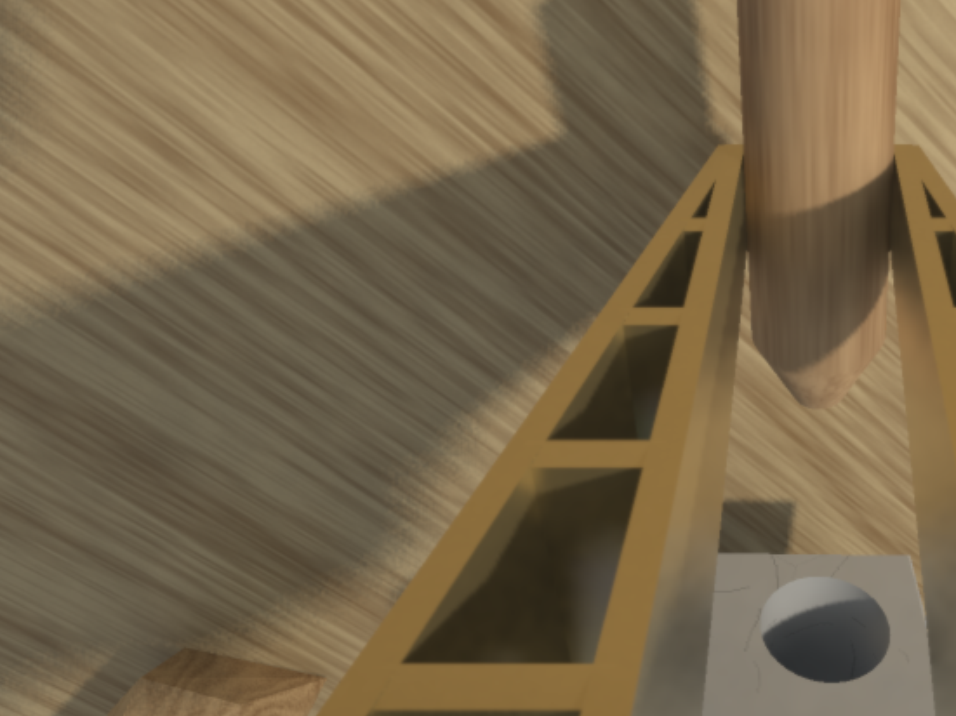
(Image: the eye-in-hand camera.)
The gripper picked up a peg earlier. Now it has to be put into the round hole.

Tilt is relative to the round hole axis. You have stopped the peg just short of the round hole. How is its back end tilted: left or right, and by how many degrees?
Left, 6°

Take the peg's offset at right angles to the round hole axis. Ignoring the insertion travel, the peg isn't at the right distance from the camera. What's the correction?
Bring it closer to the camera.

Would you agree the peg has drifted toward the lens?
No

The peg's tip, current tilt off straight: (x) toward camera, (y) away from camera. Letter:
y

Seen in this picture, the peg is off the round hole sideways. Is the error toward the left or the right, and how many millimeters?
Toward the left, 6.3 mm

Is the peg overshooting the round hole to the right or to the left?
left

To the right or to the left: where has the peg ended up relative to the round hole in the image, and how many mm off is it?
To the left, 6.3 mm
